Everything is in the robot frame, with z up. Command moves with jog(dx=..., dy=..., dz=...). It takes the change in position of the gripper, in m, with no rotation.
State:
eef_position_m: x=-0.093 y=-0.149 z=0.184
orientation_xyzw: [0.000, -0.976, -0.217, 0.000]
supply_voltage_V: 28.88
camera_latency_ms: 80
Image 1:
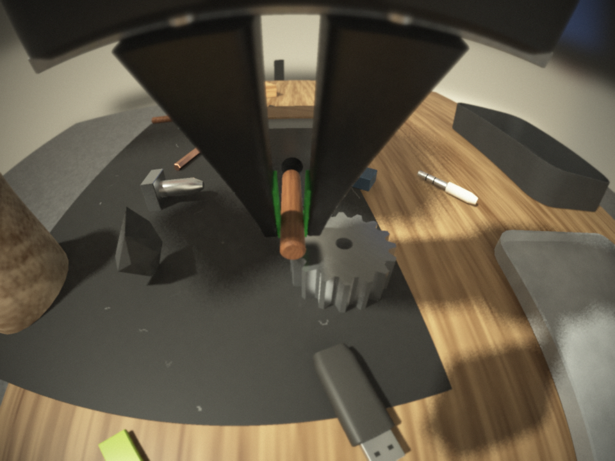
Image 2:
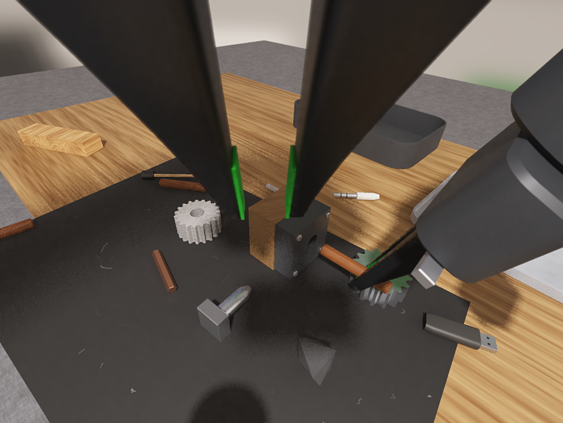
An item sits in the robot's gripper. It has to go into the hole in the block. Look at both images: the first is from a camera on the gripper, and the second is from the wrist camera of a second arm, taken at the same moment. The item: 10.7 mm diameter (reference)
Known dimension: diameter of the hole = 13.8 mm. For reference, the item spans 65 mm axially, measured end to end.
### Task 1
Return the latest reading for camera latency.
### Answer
80 ms
